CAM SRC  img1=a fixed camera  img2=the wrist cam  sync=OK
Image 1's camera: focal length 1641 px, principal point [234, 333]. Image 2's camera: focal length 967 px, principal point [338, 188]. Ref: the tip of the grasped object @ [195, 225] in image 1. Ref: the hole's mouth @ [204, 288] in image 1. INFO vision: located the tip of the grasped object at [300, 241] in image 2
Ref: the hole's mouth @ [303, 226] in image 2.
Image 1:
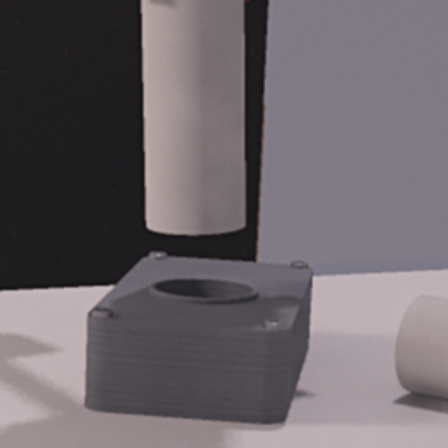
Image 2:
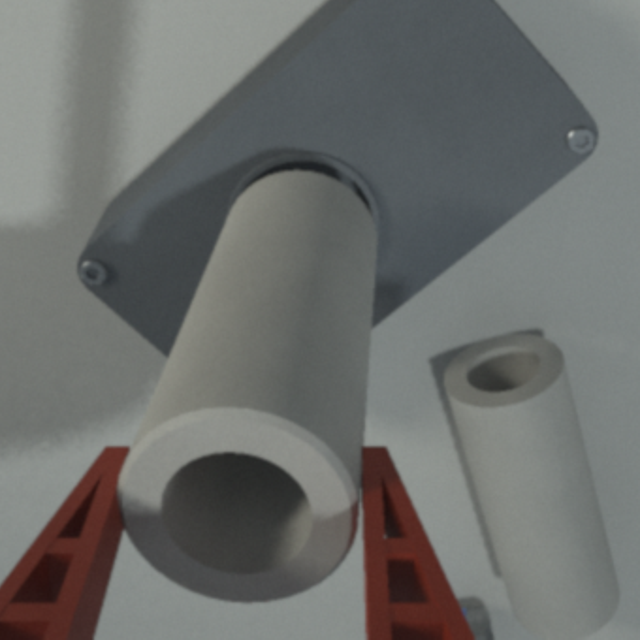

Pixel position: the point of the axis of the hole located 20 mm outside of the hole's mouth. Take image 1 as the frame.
[206, 231]
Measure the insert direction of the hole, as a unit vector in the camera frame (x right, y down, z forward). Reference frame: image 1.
[-0.05, 0.98, 0.22]
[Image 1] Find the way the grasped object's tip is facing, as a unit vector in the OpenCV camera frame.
[0.01, 0.97, 0.25]
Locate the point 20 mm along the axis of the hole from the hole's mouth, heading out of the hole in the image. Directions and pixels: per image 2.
[300, 263]
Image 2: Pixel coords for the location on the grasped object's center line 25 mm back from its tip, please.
[288, 295]
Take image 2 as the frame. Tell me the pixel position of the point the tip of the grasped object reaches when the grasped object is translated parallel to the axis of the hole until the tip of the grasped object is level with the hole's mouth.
[303, 203]
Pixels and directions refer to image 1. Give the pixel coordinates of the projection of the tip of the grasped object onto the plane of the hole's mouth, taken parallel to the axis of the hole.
[193, 285]
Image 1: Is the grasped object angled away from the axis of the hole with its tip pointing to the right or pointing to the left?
Right
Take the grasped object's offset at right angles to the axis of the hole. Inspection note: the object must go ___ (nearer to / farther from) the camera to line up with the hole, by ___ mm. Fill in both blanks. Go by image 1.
Nearer to, 4.7 mm
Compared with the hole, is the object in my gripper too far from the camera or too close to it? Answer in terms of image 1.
It's too far from the camera.
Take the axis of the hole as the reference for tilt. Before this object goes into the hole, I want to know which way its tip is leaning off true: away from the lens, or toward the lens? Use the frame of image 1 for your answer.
Away from the lens
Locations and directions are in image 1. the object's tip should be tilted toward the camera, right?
yes
